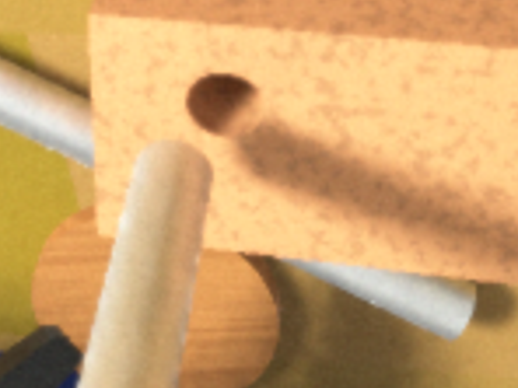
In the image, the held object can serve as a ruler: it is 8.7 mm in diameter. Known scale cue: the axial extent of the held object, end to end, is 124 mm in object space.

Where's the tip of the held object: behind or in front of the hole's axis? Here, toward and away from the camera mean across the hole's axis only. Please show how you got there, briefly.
Tip at (173, 172), hole at (225, 105)
Gap along the axis ≈ 10.8 mm
Pushed straight in, it lands at (187, 116)
Its miss has a component of 19.2 px away from the viewer
Scale that way ≈ 6.93 px/mm
Offset = 19.2 / 6.93 = 2.8 mm
Answer: Behind

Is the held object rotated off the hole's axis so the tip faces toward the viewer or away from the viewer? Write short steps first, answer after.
If it were straight, the held object would be seen about 39° from end-on
It's seen about 35° from end-on
Its rear end leans 39 - 35 = 4° toward the viewer, so its tip points away from the viewer
Answer: Away
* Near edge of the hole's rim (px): (232, 73)
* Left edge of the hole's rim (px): (186, 96)
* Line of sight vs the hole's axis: 36°
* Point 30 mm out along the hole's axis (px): (189, 279)
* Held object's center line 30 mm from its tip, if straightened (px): (128, 365)
